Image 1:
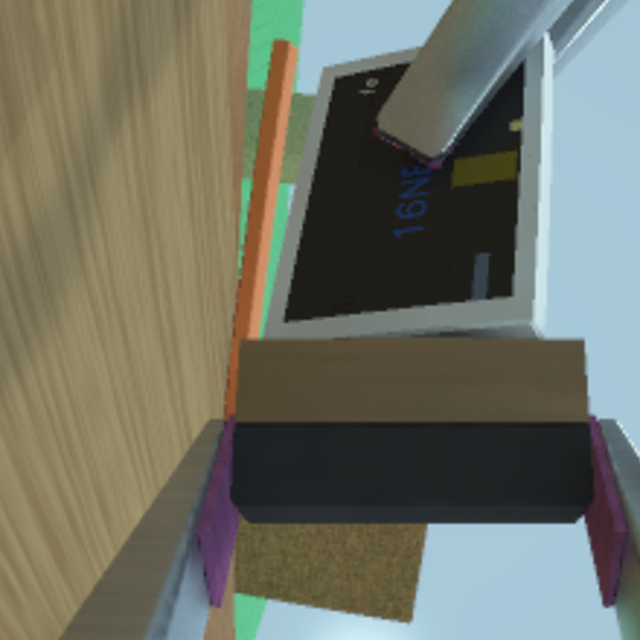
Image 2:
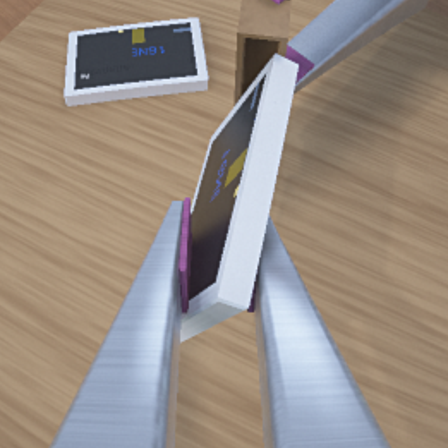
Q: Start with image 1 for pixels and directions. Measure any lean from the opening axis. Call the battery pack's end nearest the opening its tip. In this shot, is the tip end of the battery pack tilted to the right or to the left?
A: It's tilted to the left.

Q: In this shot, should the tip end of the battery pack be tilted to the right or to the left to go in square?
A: It should be tilted to the right.

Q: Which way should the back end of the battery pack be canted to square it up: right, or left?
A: It should be canted left.

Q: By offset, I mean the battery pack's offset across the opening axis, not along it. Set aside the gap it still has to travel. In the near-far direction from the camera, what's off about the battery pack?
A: It's too far from the camera.

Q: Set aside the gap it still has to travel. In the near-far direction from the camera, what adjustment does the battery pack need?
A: Move it nearer the camera.

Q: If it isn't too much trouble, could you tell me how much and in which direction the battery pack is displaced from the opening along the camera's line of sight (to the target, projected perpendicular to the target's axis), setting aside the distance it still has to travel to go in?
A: 1.5 mm away from the camera

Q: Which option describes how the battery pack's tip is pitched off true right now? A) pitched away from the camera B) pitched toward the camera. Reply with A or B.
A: B

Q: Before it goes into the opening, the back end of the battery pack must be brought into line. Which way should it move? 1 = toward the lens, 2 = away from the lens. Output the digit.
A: 1

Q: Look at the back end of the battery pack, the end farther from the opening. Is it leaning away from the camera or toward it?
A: Away

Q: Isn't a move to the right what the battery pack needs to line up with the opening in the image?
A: Yes

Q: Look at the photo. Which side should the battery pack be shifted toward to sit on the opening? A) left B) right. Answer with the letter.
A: B

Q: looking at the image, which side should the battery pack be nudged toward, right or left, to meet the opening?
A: right
